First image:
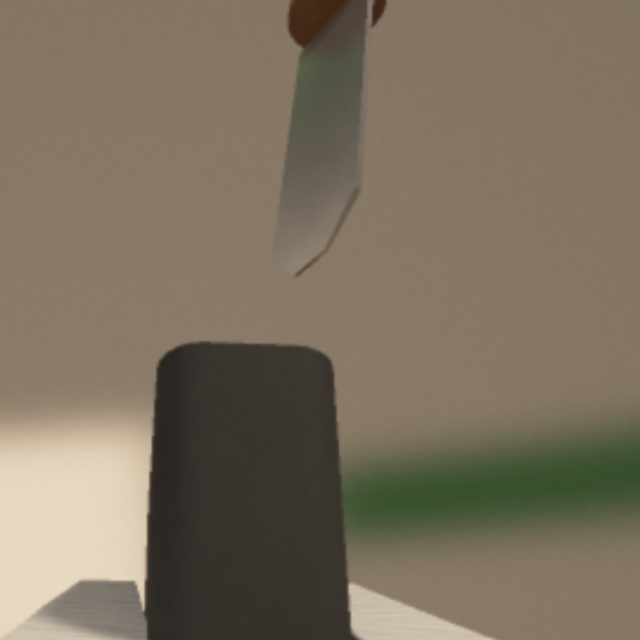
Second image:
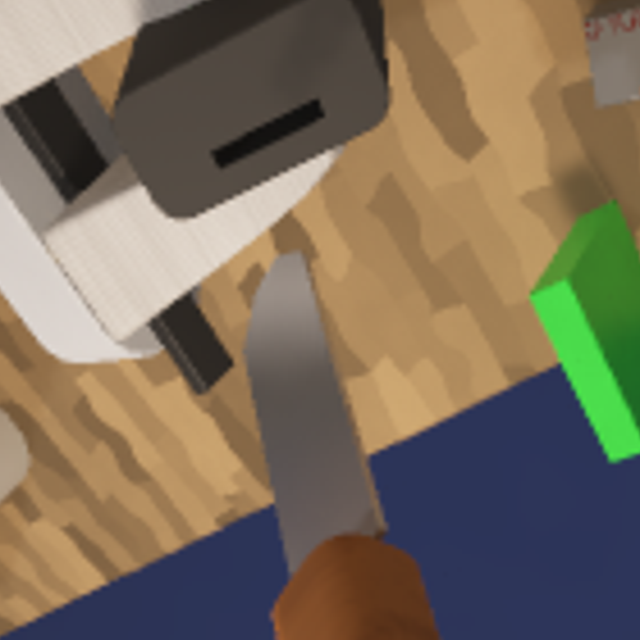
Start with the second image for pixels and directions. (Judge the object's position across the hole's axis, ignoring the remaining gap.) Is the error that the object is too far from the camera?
Yes
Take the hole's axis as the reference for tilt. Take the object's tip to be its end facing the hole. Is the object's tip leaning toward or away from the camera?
It's leaning toward the camera.
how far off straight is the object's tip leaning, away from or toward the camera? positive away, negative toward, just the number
-3°
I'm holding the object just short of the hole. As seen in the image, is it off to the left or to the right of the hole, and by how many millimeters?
To the right, 1.7 mm
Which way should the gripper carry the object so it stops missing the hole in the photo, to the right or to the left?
It should carry it to the left.
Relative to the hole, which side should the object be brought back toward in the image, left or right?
Left
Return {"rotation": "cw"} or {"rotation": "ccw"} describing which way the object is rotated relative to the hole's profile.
{"rotation": "ccw"}
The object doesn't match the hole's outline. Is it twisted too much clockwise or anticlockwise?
anticlockwise
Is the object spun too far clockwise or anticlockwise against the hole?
anticlockwise
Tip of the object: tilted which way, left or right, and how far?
10° to the left
